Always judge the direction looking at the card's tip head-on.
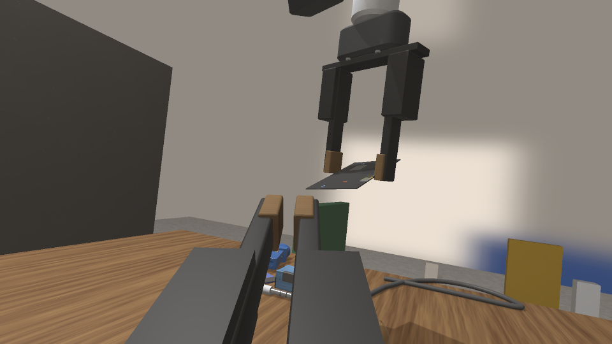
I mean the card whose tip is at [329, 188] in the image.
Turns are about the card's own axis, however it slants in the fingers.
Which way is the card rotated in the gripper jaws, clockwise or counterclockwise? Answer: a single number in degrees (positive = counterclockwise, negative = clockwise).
5.8
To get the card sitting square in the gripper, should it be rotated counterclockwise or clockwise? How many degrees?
clockwise, 5.8 degrees
